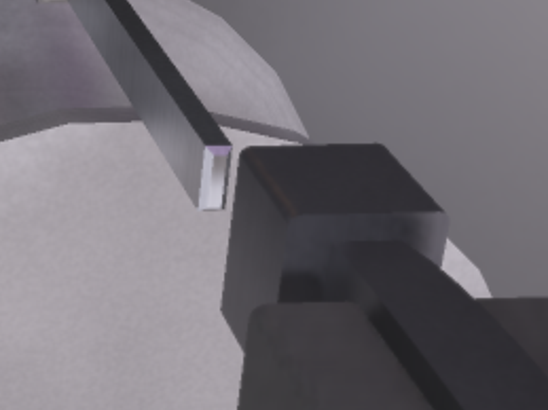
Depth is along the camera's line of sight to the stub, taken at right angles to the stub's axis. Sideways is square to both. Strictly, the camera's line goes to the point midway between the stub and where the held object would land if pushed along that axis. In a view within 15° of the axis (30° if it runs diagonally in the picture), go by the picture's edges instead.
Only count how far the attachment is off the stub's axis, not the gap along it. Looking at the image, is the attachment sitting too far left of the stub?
No

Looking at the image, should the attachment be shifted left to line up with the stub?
Yes

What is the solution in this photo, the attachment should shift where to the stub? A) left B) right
A
